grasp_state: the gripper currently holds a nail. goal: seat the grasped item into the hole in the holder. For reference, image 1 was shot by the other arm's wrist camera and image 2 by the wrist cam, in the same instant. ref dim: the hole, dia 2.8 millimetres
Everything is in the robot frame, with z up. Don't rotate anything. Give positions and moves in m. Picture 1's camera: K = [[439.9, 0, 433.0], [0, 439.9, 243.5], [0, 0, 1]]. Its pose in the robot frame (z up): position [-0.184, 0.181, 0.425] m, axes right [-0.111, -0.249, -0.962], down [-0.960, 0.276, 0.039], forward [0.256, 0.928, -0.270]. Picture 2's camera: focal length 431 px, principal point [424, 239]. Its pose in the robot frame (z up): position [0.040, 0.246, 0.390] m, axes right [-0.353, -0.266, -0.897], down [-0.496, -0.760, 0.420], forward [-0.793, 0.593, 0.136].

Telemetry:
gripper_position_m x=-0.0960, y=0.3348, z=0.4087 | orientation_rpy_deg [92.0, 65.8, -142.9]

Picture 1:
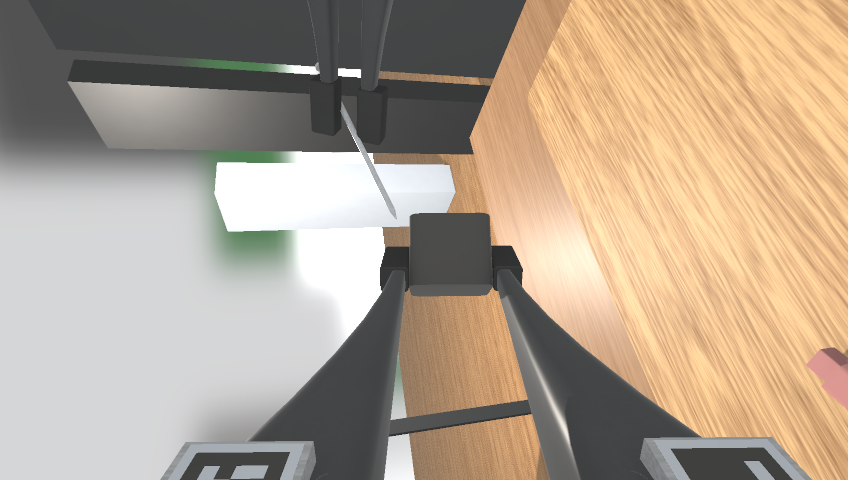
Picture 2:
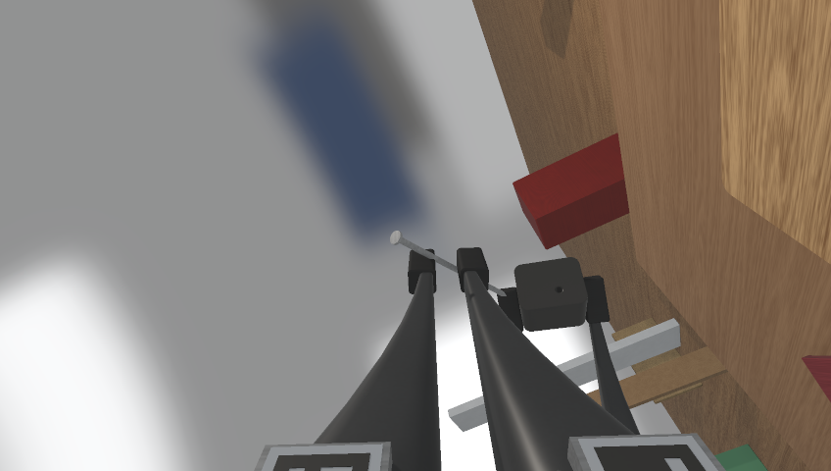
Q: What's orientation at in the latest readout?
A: [92.0, 65.8, -142.9]

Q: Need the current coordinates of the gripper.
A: x=-0.0960, y=0.3348, z=0.4087

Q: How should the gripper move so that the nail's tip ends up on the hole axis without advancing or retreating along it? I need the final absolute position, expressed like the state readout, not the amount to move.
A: x=-0.0983, y=0.3290, z=0.3873
